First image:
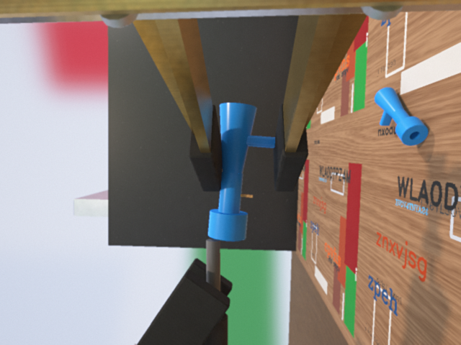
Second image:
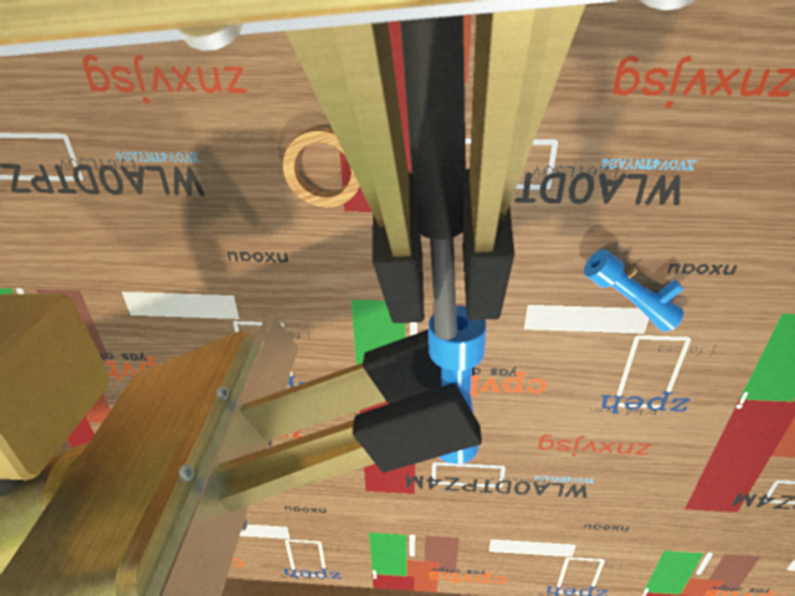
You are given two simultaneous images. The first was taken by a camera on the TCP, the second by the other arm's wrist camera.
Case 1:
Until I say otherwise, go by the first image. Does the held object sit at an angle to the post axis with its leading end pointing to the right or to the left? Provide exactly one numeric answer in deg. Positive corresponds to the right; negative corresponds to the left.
-5
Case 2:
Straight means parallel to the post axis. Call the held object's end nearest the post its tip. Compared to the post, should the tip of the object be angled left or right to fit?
Right.
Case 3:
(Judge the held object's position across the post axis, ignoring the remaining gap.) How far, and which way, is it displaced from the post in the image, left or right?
5.3 mm right
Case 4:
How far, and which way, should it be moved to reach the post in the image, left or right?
5.3 mm left
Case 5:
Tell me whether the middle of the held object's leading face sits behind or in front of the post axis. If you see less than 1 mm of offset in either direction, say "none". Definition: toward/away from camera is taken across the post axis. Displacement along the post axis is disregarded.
behind
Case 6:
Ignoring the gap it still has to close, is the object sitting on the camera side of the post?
No
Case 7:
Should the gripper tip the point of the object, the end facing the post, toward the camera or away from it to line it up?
Toward the camera
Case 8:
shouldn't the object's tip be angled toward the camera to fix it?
yes
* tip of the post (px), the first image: [213, 240]
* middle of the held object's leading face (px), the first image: [226, 236]
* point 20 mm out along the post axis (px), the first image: [213, 187]
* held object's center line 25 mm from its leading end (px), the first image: [232, 173]
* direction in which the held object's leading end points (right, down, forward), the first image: [-0.09, 1.00, 0.02]
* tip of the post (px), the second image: [446, 332]
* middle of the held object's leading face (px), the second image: [457, 322]
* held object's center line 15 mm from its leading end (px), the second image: [456, 364]
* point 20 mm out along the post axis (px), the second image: [448, 392]
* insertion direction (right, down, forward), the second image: [-0.09, -0.83, -0.55]
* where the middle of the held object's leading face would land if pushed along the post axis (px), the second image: [457, 320]
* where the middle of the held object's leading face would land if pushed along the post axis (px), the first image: [226, 238]
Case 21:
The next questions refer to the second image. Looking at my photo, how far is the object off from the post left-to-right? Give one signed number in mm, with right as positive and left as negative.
+2.9 mm
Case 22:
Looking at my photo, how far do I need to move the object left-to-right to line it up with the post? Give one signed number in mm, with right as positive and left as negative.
-2.9 mm
